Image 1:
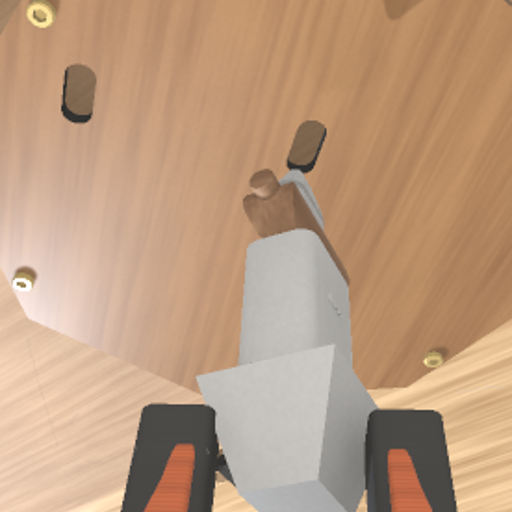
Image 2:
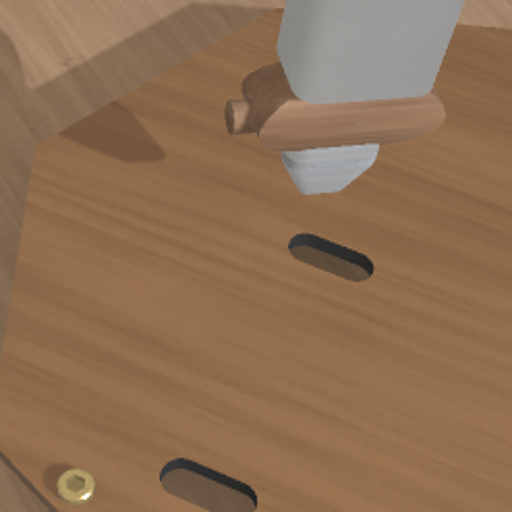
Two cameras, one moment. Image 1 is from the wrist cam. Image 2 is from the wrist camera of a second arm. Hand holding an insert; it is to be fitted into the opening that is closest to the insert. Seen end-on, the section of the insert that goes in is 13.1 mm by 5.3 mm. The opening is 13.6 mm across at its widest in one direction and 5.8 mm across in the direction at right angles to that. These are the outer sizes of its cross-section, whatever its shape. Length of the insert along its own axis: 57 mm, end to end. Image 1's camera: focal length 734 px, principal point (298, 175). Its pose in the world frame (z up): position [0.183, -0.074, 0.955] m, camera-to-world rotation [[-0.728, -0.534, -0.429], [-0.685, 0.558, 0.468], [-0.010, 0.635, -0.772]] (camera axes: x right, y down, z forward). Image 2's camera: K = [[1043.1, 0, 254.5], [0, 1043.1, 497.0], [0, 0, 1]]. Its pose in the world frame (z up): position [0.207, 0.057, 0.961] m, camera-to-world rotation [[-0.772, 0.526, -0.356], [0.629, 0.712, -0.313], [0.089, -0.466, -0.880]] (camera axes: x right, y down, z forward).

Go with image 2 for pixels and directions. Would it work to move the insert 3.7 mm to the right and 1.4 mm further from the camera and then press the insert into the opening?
No. Swing the insert's tail end 3.8° to the left, pivoting on its tip. Roll it 38.8° clockwise, as seen from its tail end. Then make that move, and guide it straight in.

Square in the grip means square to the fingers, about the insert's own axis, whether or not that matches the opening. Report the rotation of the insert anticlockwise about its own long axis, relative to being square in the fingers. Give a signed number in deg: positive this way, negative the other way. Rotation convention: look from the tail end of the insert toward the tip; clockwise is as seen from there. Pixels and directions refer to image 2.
+24.0
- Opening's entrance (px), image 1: (306, 147)
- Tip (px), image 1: (299, 182)
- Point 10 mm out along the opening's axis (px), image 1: (305, 180)
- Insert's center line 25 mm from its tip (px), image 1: (298, 295)
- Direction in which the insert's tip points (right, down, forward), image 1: [0.01, -0.68, 0.73]
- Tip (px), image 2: (320, 185)
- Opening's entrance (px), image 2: (331, 257)
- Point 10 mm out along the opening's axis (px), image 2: (341, 210)
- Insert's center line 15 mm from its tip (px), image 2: (345, 99)
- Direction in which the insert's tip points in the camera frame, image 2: [-0.15, 0.46, 0.88]
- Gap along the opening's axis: 15.2 mm
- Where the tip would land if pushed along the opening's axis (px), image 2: (305, 258)
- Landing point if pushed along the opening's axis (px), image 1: (300, 132)
